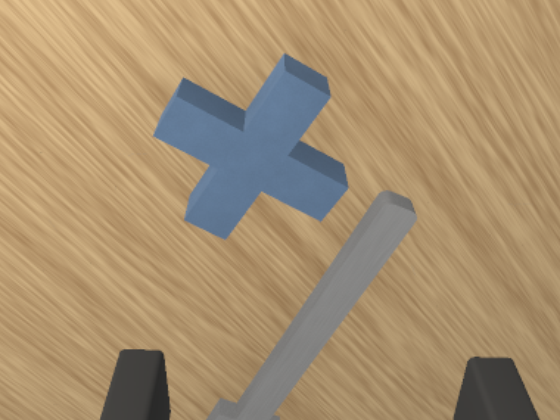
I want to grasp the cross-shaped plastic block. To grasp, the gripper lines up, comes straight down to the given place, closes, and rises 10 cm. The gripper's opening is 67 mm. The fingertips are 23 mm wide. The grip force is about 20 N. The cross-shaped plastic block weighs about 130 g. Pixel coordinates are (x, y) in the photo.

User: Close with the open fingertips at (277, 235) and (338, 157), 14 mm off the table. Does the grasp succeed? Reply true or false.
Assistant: true
